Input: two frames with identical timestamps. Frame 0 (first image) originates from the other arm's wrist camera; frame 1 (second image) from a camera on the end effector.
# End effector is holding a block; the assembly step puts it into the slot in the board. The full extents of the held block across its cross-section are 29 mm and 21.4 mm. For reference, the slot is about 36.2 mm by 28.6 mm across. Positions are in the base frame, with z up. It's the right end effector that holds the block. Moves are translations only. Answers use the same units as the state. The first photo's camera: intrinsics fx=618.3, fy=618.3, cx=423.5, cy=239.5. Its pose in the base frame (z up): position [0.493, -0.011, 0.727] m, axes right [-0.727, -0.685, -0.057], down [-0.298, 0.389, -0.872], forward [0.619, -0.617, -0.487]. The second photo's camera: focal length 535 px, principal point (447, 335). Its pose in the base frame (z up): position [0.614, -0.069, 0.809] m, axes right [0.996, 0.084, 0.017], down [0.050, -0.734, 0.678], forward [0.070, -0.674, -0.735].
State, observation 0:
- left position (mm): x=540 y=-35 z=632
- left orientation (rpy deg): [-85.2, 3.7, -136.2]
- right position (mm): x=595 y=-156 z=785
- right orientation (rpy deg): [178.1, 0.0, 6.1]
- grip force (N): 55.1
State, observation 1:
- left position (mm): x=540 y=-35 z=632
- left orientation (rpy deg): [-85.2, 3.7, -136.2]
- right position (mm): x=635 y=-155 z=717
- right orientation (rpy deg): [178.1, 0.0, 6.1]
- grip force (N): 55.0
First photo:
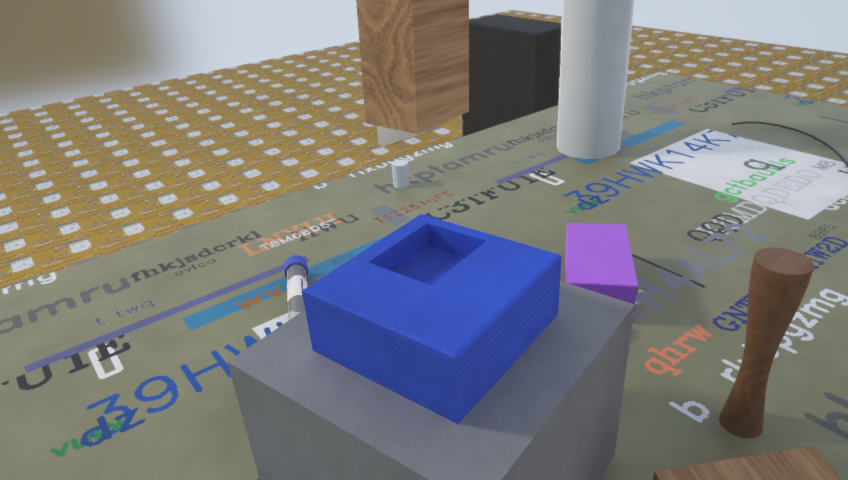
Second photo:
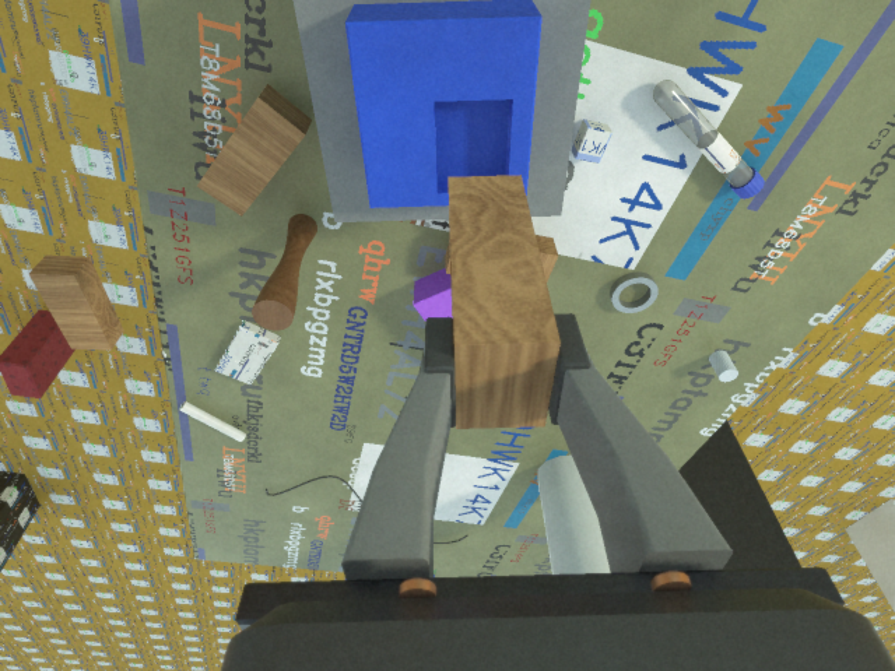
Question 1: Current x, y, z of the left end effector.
x=540 y=-35 z=632
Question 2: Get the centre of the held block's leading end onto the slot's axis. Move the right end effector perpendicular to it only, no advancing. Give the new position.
x=635 y=-155 z=717
